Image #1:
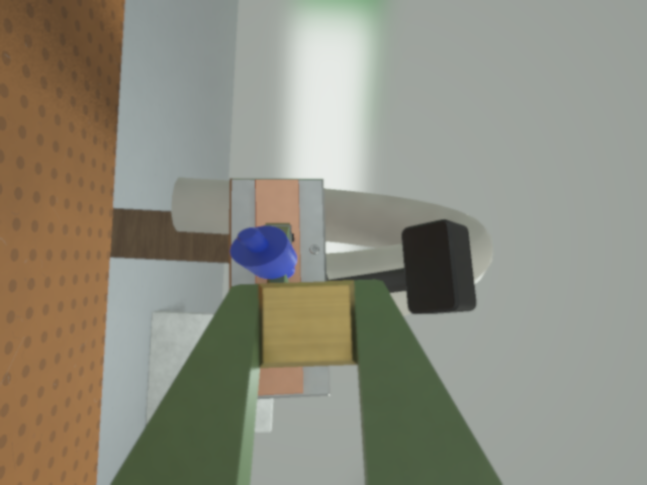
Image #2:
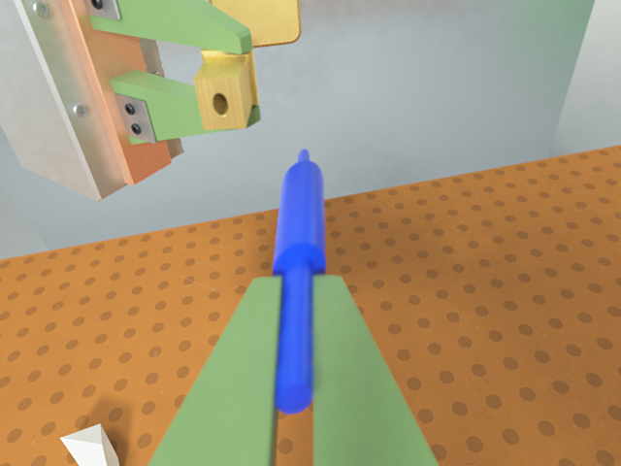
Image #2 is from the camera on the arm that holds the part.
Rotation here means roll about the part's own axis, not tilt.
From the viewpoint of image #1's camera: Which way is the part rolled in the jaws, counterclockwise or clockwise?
counterclockwise
